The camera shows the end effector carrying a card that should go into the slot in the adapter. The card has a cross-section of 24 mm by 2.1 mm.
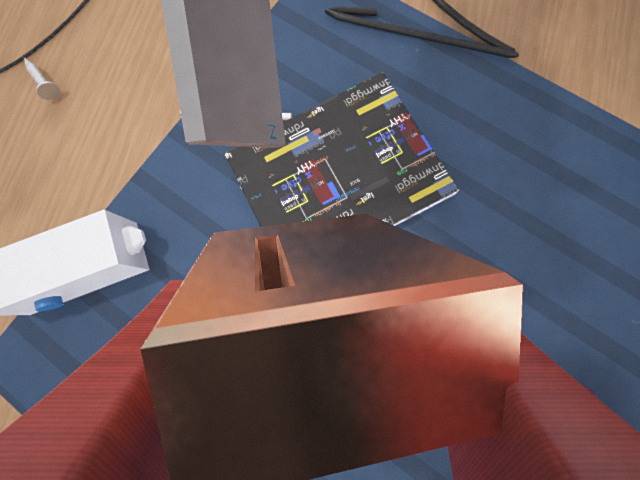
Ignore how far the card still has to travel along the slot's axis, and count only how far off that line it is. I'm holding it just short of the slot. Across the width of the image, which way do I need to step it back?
To the right.
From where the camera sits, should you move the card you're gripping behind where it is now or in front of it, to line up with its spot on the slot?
In front
